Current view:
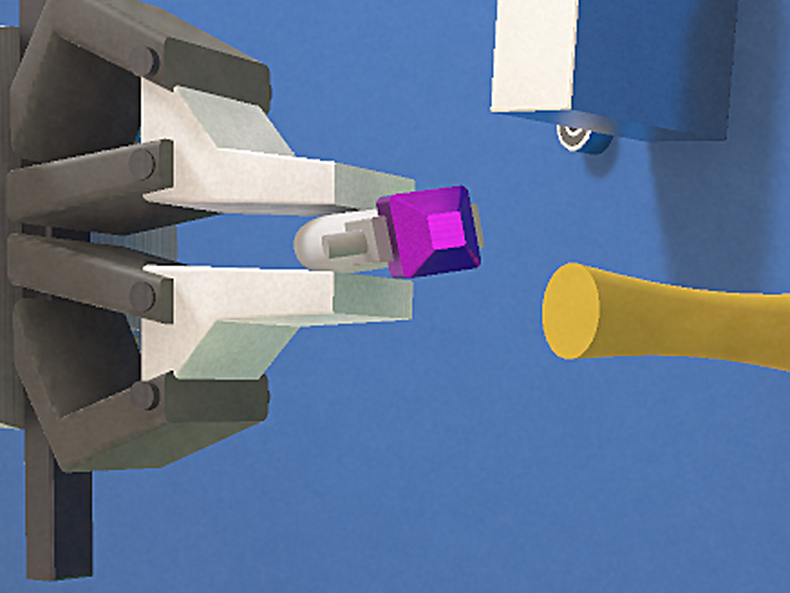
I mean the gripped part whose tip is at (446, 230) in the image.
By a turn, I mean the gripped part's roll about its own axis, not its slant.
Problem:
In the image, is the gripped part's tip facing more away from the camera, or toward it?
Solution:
toward
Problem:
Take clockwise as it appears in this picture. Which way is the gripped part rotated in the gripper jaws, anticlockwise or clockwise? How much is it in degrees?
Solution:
anticlockwise, 13 degrees
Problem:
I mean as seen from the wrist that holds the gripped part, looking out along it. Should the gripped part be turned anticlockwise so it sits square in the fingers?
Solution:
yes
